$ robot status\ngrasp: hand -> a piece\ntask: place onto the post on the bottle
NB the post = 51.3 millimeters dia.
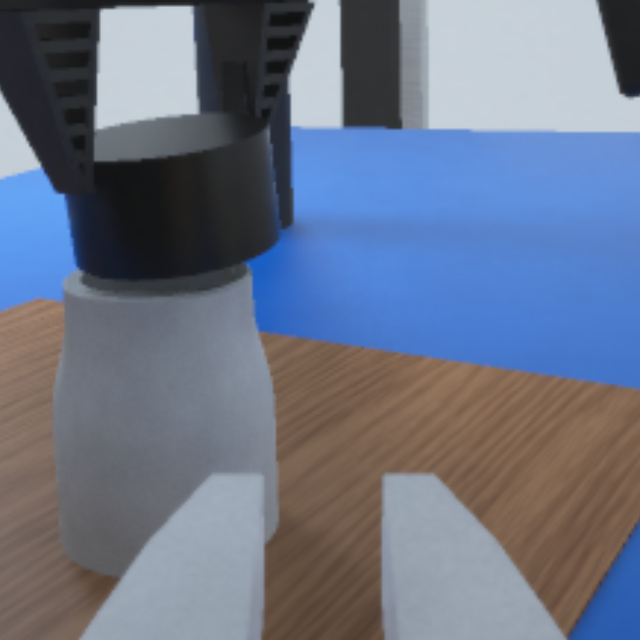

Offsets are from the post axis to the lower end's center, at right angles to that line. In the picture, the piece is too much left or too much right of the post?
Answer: Too much right
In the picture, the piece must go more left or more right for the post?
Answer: More left
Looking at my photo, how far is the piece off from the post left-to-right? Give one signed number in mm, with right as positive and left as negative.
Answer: +6.0 mm
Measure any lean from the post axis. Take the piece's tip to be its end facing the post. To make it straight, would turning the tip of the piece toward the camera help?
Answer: Yes
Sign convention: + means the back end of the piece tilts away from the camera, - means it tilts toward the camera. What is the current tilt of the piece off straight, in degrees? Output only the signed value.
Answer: -4
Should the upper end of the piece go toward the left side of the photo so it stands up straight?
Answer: No
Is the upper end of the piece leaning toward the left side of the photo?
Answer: Yes
